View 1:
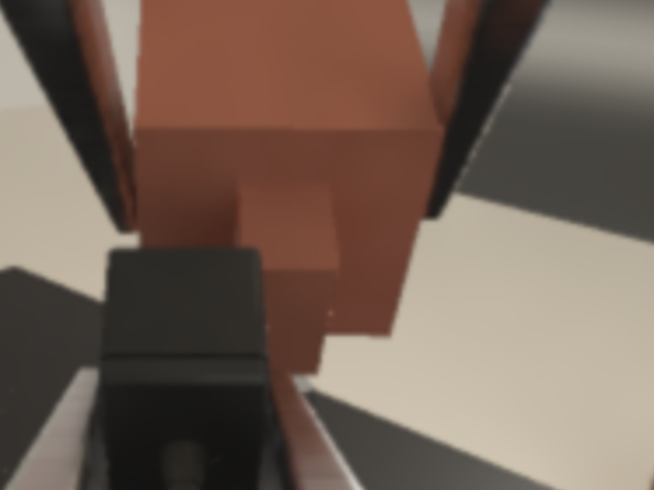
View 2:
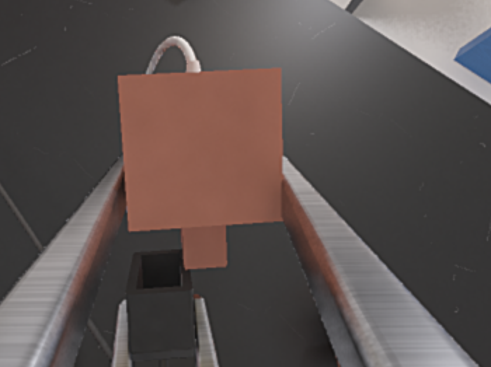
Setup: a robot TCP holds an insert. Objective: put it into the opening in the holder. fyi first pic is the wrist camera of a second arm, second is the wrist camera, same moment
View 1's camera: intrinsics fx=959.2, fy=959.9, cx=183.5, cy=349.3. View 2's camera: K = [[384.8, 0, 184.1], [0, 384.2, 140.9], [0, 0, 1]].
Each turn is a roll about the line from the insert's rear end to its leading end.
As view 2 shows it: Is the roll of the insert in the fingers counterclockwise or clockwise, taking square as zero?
counterclockwise
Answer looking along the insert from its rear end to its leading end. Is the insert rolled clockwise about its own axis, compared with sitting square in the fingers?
no
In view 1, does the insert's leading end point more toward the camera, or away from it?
toward
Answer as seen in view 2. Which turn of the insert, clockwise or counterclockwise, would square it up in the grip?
clockwise
